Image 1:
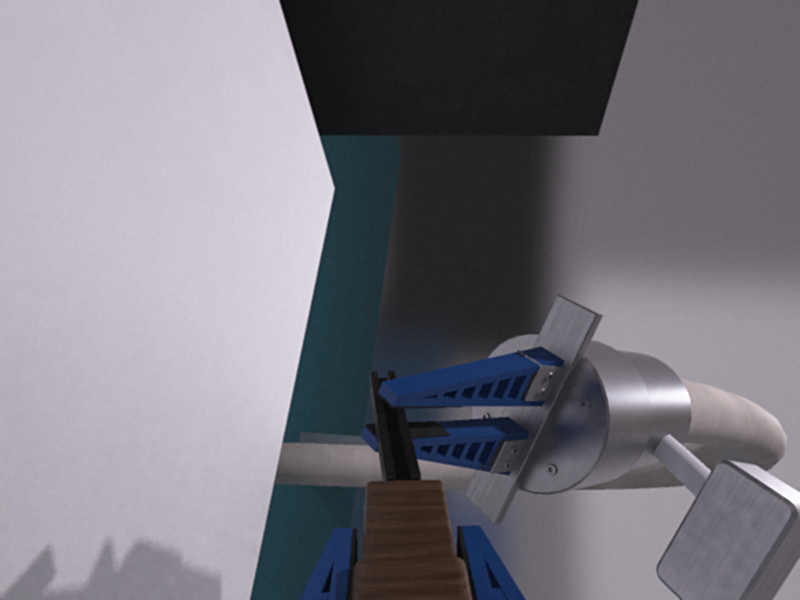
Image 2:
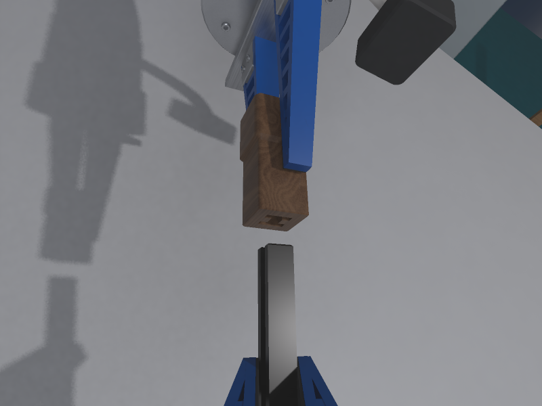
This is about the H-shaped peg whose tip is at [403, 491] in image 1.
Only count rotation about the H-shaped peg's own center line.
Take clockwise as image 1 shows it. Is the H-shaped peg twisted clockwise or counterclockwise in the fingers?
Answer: counterclockwise
